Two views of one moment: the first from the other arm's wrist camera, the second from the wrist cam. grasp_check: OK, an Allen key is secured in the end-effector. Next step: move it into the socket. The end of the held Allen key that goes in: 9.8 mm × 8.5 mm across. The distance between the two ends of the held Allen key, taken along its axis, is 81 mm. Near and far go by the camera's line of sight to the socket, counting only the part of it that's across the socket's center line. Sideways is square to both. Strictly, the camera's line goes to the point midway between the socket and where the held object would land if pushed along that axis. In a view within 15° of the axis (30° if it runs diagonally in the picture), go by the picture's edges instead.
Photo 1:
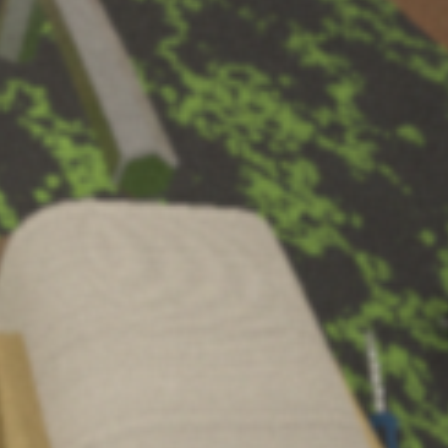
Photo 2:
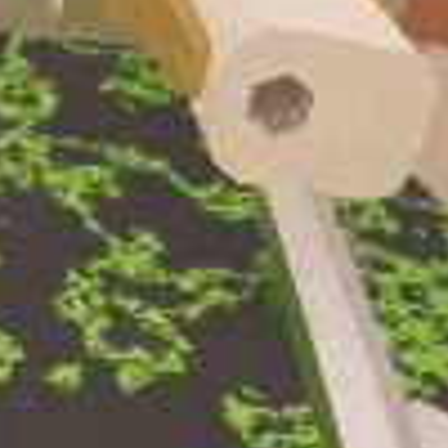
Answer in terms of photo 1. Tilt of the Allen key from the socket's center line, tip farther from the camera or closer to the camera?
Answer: Closer
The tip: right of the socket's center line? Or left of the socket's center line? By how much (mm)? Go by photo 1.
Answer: Right, 0.8 mm
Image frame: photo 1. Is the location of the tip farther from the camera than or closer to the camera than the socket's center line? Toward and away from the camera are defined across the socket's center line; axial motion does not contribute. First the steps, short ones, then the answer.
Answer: Photo 1: tip at (145, 175), socket at (186, 287)
Photo 2: tip at (291, 207), socket at (280, 105)
Let g be the gap along the axis, d the offset away from photo 1's camera, and s the offset to the right in photo 1
s ≈ 0.8 mm
In photo 1 it looks 16.2 mm out along the axis: 0.78 g - 0.62 d = 16.2
In photo 2 it looks -5.0 mm across the axis (right is positive): -0.96 d - 0.26 s = -5.0
Solving: g = 24.7 mm, d = 5.0 mm
Final answer: Farther
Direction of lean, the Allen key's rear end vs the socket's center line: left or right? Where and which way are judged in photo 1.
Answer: Right
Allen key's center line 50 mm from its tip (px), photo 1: (69, 2)
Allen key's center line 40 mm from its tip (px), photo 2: (359, 408)
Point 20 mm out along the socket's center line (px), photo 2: (314, 170)
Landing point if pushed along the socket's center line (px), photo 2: (252, 123)
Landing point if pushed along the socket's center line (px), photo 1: (202, 309)
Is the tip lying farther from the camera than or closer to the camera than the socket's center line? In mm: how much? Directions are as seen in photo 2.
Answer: Farther, 0.7 mm
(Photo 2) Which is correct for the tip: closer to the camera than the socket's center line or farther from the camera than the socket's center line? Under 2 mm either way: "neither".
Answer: neither
